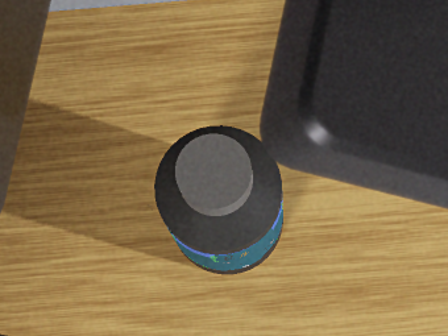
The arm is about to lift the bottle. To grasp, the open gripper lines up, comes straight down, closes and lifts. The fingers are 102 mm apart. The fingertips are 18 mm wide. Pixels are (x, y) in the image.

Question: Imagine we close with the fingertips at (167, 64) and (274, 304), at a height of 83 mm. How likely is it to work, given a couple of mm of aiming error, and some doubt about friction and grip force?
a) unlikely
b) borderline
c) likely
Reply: c
